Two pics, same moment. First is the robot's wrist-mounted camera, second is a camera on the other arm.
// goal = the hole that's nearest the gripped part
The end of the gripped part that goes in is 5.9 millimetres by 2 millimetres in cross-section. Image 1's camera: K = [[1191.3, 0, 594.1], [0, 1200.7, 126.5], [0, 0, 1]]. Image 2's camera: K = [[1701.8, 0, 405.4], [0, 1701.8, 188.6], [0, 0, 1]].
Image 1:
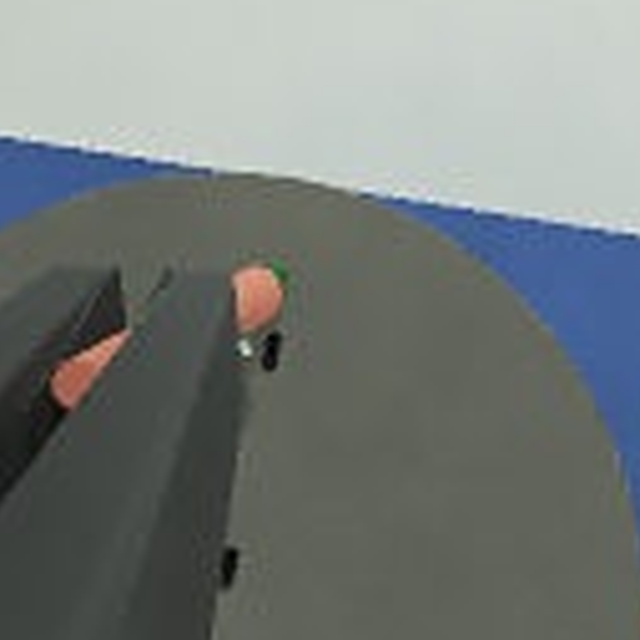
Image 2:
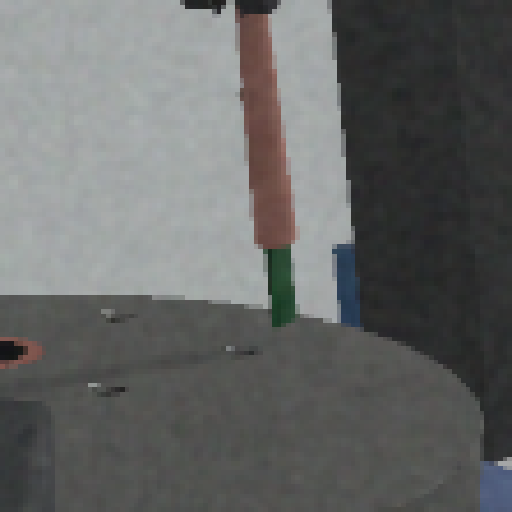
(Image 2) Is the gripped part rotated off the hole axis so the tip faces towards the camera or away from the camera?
Away

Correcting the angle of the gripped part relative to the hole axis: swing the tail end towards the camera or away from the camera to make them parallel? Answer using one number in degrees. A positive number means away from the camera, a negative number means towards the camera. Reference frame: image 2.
+8.4

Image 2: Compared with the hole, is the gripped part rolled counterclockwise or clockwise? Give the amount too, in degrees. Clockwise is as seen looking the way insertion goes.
Hard to tell from this view: somewhere between 11.0° clockwise and 21.0° counterclockwise. I'd look again from closer, or from another side.

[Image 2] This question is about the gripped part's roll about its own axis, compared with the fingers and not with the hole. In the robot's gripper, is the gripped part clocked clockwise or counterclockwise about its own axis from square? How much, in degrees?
Hard to tell from this view: probably between 16.0° clockwise and 15.0° counterclockwise. A closer look or another angle would help.

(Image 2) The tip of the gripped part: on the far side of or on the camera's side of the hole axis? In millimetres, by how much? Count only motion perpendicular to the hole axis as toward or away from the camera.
7.7 mm to the far side

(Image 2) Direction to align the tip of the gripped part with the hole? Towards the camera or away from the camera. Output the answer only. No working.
Towards

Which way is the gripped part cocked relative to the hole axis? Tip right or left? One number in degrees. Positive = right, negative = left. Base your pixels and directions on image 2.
+7.2
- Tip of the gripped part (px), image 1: (278, 284)
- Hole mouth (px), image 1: (271, 352)
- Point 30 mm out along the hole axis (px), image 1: (228, 344)
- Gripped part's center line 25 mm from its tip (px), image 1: (238, 303)
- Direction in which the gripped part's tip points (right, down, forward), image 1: [-0.05, 0.03, 1.00]
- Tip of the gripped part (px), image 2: (285, 322)
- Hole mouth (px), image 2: (246, 353)
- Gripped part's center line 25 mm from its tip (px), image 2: (270, 191)
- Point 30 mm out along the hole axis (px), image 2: (250, 184)
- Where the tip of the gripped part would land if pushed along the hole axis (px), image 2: (284, 341)
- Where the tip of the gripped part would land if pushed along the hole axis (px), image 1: (282, 286)
